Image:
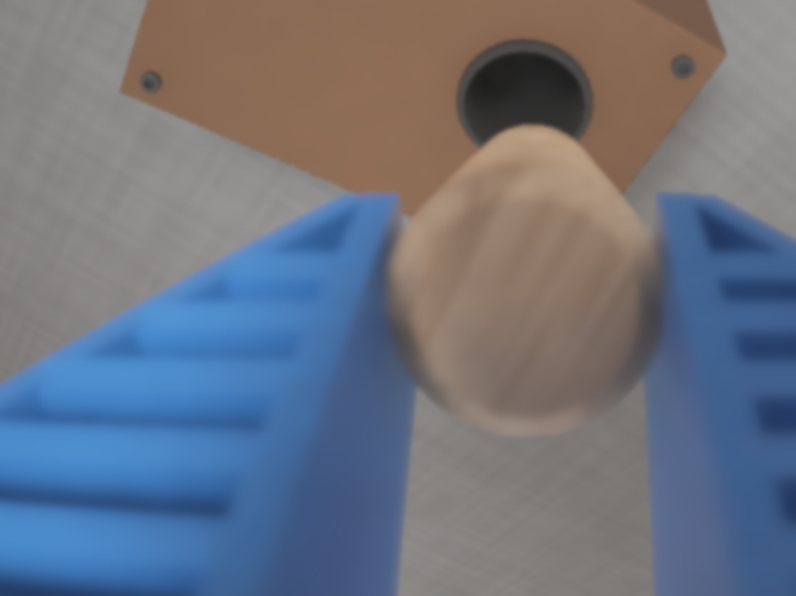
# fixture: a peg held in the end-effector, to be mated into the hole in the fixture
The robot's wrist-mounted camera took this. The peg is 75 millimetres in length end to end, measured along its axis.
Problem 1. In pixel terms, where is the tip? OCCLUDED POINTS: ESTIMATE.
[532, 189]
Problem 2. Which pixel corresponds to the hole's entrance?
[524, 106]
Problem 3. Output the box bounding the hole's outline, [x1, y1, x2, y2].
[463, 52, 584, 157]
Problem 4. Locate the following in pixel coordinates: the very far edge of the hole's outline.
[521, 157]
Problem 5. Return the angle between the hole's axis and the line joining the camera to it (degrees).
28 degrees
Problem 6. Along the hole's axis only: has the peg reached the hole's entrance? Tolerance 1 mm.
No
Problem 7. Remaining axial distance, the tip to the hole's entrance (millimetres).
27.5 mm
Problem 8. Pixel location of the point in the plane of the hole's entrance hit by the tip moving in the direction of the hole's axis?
[536, 100]
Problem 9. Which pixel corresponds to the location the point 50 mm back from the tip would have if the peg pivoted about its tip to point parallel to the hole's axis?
[520, 459]
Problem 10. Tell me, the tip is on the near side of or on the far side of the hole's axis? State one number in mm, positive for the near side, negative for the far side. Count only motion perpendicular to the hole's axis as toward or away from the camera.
1.3
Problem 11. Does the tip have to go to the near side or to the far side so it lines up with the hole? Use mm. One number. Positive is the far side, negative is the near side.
1.3
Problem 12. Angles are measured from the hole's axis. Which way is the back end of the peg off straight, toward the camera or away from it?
Toward the camera, by 27°.
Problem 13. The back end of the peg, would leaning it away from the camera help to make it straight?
Yes
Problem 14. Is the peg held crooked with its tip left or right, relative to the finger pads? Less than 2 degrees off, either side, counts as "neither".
neither
